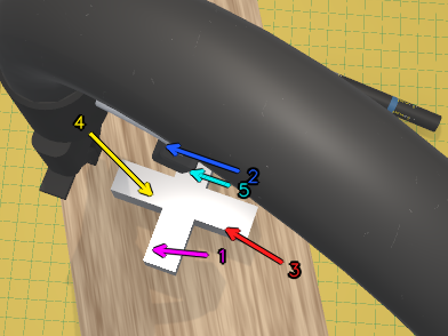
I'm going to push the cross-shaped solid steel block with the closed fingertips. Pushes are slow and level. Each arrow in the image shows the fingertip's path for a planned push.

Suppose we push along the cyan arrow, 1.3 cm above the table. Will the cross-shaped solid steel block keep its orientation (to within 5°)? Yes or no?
No
